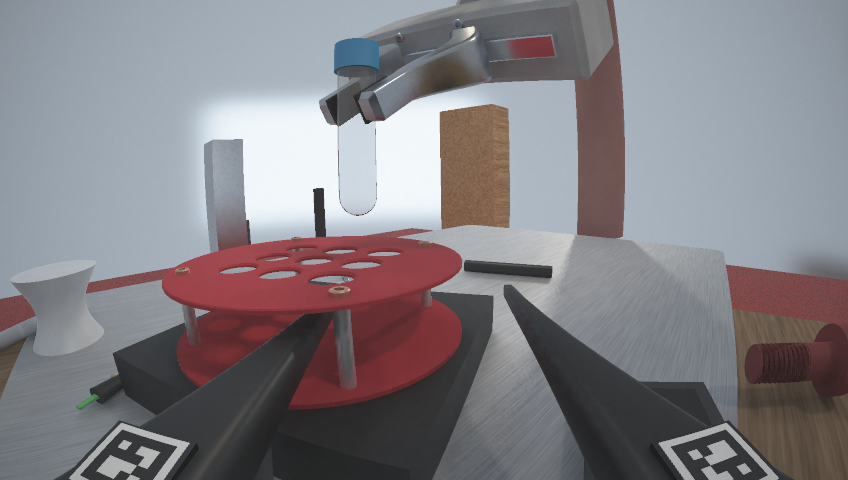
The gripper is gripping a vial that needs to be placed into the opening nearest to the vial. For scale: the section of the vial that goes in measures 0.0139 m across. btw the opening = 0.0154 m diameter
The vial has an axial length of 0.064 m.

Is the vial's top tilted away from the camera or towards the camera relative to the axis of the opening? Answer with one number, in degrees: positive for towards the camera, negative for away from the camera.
-0.1
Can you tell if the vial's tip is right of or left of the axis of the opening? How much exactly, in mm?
right, 0.1 mm
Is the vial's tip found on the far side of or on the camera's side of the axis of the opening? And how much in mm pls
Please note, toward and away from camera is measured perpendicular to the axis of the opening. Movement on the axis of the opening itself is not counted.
far side, 0.7 mm
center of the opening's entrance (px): [360, 262]
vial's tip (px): [358, 215]
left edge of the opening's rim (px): [340, 263]
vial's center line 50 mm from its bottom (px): [356, 80]
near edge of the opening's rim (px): [361, 267]
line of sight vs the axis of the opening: 77.4°
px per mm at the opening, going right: 2.7
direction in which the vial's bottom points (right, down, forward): [0.02, 0.99, 0.16]
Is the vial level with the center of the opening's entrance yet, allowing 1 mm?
no
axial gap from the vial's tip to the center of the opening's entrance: 17.6 mm
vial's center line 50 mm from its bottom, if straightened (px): [356, 79]
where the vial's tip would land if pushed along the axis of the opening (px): [360, 262]
